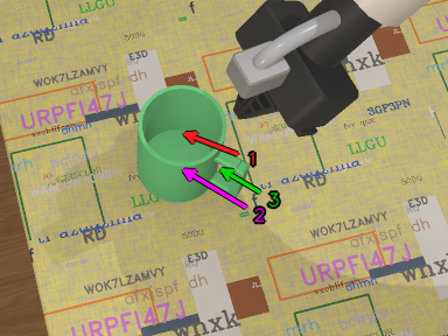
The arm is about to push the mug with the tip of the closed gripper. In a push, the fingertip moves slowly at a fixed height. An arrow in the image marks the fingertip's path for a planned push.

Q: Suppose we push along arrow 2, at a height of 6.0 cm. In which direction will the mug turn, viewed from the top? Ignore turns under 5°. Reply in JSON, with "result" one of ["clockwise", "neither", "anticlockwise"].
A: {"result": "clockwise"}
